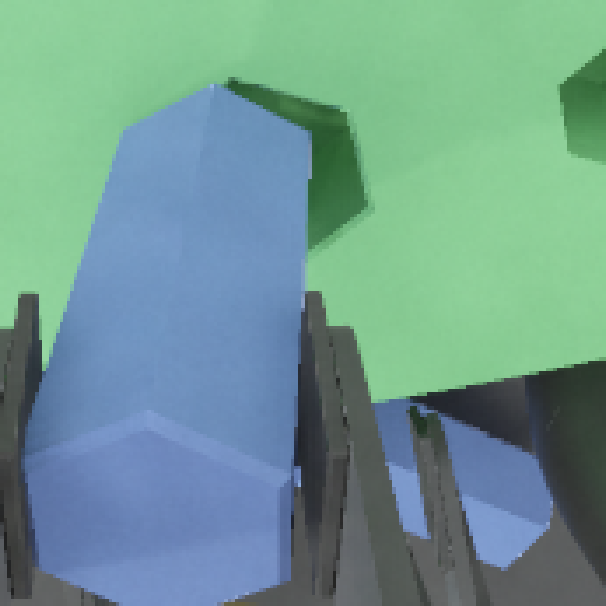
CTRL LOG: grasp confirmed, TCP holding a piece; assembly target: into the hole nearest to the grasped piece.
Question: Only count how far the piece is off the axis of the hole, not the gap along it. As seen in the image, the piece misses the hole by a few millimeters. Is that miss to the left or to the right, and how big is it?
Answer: To the left, 6.5 mm
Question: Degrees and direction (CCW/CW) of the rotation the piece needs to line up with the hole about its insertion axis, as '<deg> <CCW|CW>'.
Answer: 13 CCW
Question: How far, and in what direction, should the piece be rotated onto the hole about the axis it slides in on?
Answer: 13 degrees counterclockwise
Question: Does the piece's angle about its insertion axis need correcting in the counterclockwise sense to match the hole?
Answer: Yes.
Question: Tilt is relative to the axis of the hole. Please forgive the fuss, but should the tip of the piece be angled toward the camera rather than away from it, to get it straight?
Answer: Yes
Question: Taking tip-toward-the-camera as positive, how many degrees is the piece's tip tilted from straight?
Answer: -2 degrees
